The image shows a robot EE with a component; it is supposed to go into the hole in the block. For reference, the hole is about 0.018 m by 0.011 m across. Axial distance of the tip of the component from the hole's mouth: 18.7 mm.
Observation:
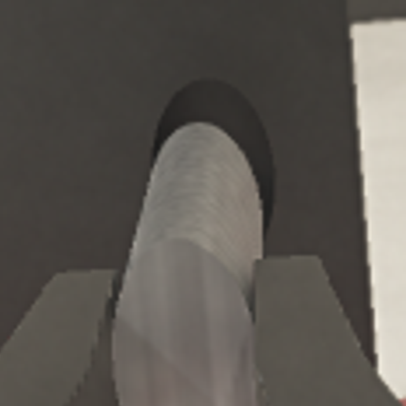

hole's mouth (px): (213, 176)
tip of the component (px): (205, 221)
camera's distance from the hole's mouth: 17.9 cm
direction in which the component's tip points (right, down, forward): [0.08, -0.13, 0.99]
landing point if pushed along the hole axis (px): (210, 169)
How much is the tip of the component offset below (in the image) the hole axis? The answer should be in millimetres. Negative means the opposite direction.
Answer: -0.7
